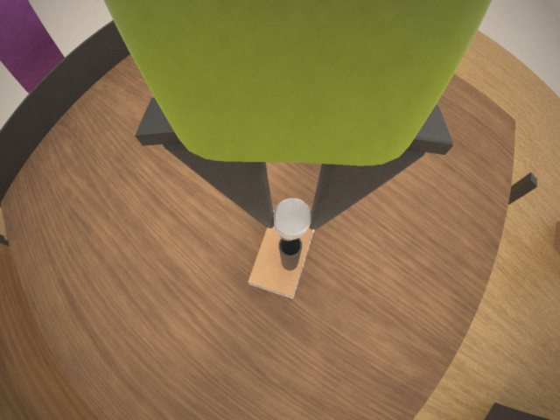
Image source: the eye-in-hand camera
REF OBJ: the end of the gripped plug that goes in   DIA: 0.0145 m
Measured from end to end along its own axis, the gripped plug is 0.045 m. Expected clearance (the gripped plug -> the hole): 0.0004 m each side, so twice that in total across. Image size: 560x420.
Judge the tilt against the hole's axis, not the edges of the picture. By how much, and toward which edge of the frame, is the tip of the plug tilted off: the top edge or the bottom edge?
5° toward the top edge
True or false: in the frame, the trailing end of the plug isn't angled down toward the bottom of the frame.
False
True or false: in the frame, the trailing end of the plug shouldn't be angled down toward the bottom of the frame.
True
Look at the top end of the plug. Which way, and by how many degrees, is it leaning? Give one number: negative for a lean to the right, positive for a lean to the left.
-3°
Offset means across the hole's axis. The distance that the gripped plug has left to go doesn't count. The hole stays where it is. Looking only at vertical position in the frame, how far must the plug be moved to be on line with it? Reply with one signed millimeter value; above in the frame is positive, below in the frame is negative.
-7.0 mm
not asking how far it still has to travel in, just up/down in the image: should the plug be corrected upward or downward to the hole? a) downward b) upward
a
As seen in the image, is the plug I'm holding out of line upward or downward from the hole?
upward
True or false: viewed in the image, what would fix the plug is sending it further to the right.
True
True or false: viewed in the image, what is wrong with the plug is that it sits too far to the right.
False
